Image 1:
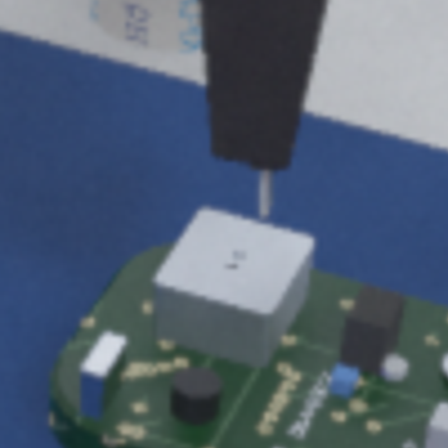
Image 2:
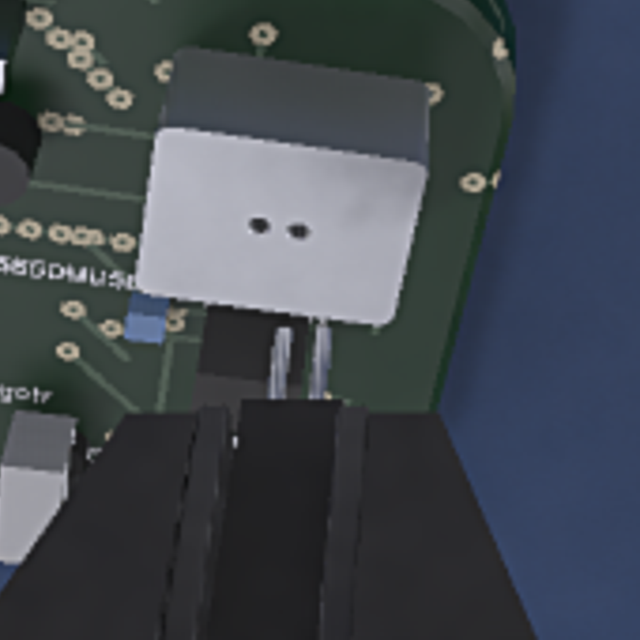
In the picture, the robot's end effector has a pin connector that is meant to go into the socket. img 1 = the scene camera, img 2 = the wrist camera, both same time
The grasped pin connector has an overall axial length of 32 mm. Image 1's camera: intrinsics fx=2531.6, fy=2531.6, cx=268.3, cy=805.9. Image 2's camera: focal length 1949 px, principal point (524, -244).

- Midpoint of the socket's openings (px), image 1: (235, 260)
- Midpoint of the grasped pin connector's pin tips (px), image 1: (264, 209)
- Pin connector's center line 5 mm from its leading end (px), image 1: (266, 173)
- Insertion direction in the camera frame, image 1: [-0.10, 0.68, 0.72]
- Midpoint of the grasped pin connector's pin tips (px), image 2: (304, 332)
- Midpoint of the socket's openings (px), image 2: (278, 229)
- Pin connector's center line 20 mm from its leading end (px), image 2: (272, 597)
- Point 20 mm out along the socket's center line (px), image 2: (244, 482)
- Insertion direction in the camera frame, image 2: [-0.01, -0.51, 0.86]
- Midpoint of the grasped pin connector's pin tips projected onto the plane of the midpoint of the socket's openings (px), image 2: (312, 259)
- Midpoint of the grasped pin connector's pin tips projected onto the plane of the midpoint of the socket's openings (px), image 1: (259, 254)
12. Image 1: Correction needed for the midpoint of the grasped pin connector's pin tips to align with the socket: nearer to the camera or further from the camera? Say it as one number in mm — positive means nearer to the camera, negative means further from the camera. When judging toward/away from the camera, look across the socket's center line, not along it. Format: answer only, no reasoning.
2
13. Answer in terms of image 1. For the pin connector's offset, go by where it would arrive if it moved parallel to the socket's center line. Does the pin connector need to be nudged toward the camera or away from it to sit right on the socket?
Toward it
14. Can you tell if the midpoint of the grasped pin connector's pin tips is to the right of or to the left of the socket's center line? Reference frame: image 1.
Right
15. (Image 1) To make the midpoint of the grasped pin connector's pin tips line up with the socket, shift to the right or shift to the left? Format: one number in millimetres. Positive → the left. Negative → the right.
3
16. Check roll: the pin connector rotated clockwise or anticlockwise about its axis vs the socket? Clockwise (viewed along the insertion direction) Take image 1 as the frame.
Anticlockwise
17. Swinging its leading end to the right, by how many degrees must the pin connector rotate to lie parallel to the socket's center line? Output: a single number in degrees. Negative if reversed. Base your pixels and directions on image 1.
-3
